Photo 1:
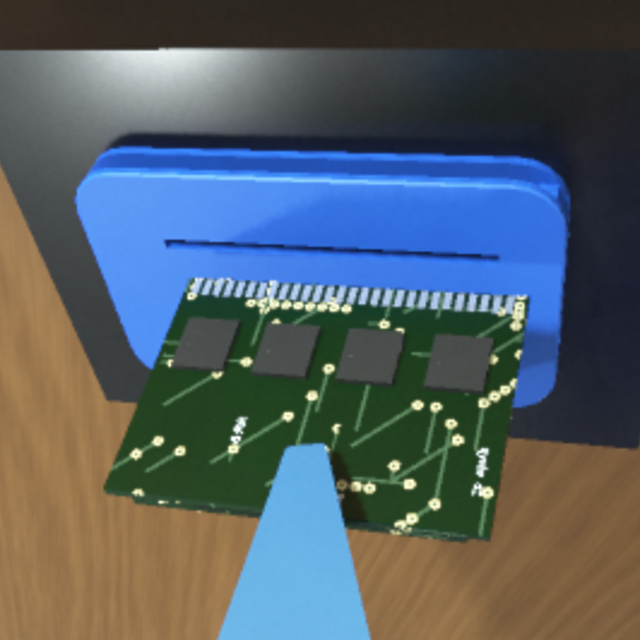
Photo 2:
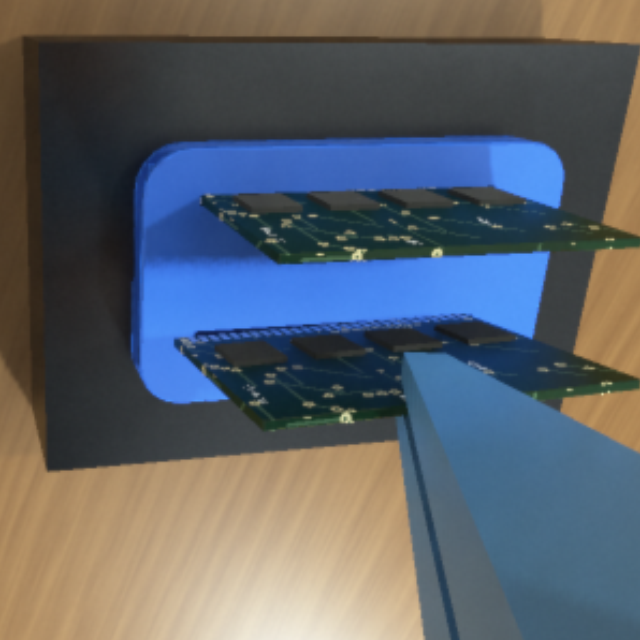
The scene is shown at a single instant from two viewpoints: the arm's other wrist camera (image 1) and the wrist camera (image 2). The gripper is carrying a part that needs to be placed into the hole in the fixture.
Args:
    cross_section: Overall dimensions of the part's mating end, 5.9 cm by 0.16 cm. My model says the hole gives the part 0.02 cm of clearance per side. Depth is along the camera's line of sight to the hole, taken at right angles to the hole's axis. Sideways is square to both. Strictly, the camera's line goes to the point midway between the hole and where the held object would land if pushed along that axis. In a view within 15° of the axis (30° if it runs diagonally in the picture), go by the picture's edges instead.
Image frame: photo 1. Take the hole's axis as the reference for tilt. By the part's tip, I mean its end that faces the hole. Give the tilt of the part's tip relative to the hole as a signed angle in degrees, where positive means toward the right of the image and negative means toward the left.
-1.7°
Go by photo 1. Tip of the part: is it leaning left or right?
Left.
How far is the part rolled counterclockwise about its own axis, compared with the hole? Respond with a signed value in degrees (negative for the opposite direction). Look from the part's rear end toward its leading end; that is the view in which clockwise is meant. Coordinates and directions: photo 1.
1.1
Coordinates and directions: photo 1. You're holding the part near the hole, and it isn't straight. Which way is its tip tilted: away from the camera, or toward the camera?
toward
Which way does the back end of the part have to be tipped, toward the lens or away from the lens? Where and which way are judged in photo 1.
Toward the lens
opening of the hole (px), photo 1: [324, 251]
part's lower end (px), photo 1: [352, 288]
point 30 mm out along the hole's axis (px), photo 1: [278, 375]
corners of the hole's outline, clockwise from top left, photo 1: [166, 239], [495, 255], [495, 265], [169, 248]
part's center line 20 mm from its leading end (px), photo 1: [325, 382]
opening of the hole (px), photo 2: [337, 327]
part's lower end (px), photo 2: [323, 328]
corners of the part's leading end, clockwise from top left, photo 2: [178, 337], [458, 313], [458, 321], [178, 345]
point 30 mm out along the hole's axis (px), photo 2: [415, 391]
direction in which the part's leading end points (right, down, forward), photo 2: [-0.21, -0.24, 0.95]
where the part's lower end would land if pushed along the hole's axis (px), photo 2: [310, 317]
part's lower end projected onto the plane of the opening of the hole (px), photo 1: [360, 264]
